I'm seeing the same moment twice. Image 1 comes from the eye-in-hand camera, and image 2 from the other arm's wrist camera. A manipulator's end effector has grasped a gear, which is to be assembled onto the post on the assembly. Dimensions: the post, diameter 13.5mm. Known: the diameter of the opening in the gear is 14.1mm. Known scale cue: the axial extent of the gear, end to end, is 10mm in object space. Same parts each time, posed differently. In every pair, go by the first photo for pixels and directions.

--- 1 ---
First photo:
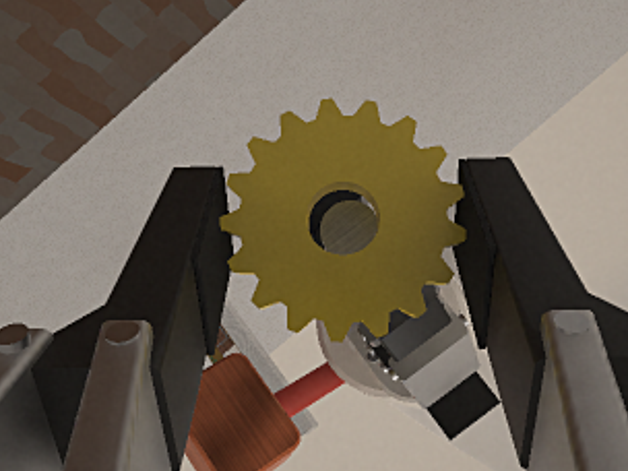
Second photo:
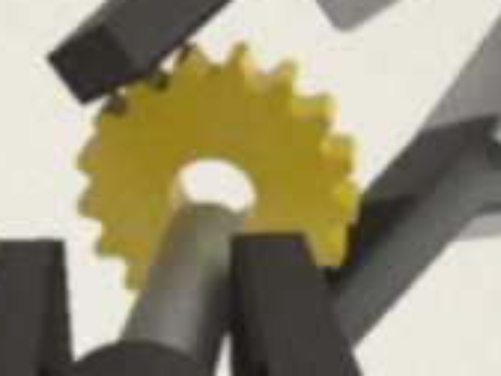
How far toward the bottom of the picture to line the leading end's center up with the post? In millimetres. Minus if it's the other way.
0.2
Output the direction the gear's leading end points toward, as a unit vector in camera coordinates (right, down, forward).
[0.03, 0.10, 0.99]

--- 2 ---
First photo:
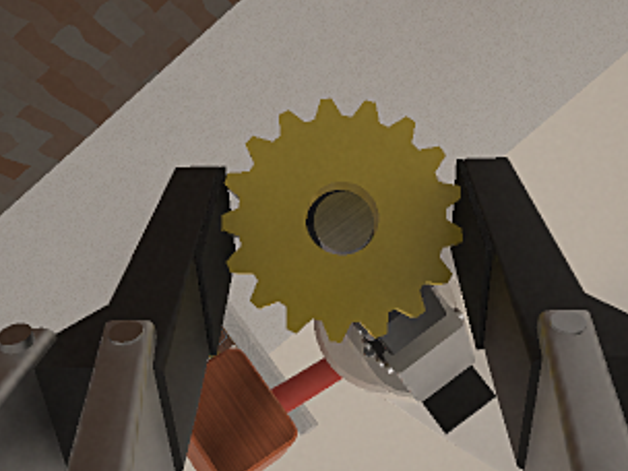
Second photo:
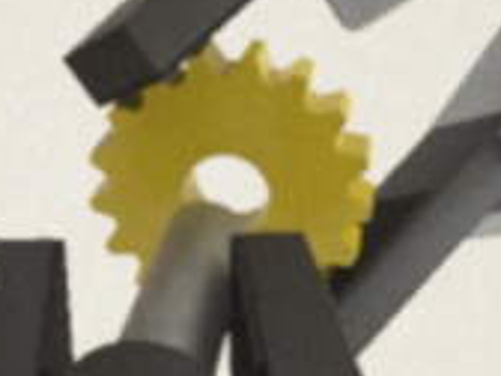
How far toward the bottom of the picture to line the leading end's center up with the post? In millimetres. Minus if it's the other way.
-1.9
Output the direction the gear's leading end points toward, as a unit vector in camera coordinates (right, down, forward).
[-0.01, 0.10, 0.99]

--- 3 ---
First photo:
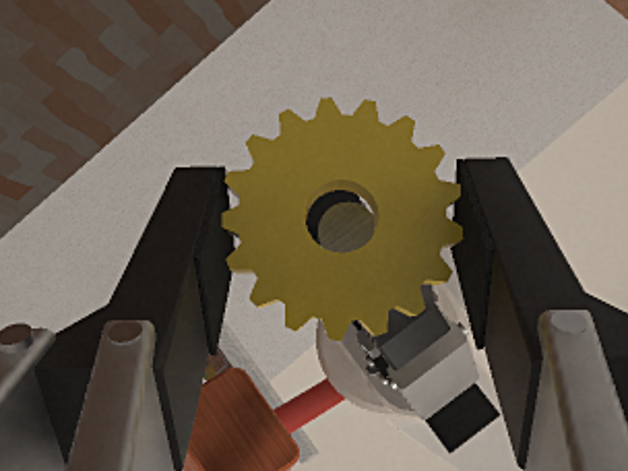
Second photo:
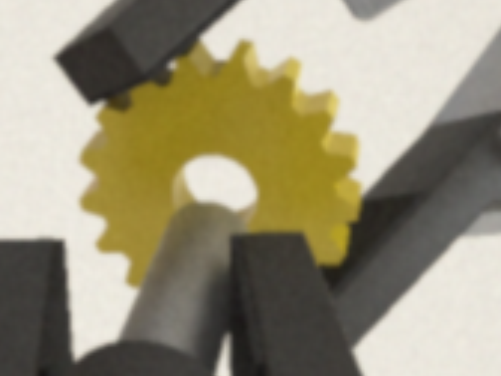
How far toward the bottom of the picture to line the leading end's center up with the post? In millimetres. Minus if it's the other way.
-0.1
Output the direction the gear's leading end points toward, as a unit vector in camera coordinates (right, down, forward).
[0.00, 0.14, 0.99]

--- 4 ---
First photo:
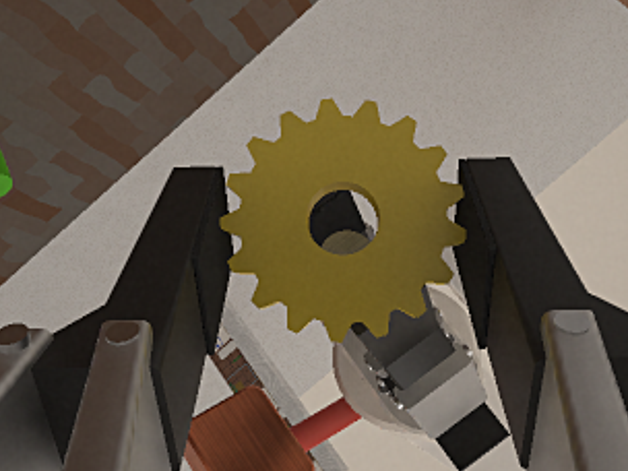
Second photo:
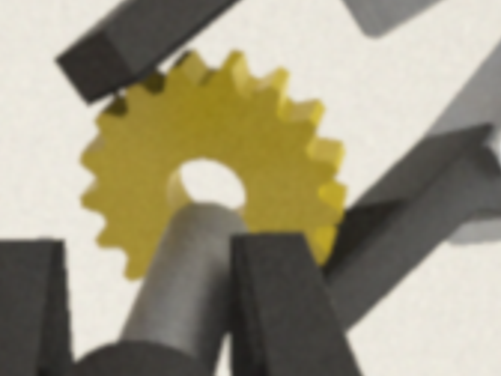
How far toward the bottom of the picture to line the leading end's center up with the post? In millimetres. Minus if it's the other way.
4.7
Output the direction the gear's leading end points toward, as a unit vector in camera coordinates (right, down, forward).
[0.04, 0.10, 0.99]

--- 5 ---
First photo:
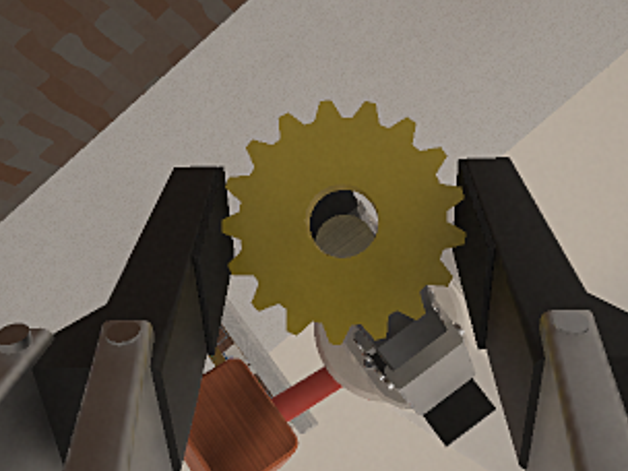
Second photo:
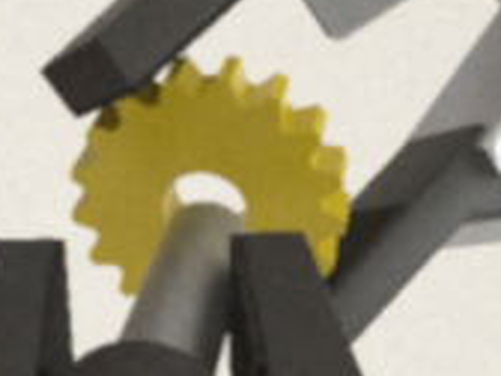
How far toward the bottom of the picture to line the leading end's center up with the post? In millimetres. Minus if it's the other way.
3.2
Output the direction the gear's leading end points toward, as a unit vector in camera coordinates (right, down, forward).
[0.07, 0.05, 1.00]

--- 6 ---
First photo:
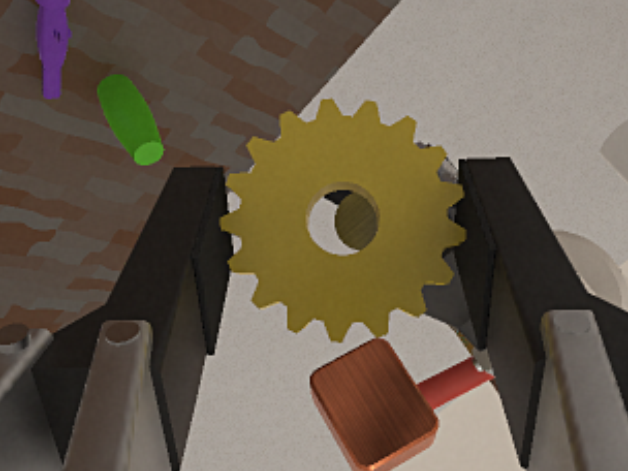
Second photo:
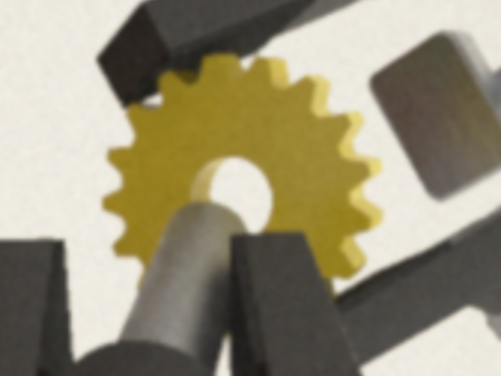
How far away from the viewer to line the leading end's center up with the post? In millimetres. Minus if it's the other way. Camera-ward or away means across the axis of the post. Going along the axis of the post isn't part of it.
0.8
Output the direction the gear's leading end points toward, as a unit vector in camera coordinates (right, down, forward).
[0.04, 0.10, 0.99]
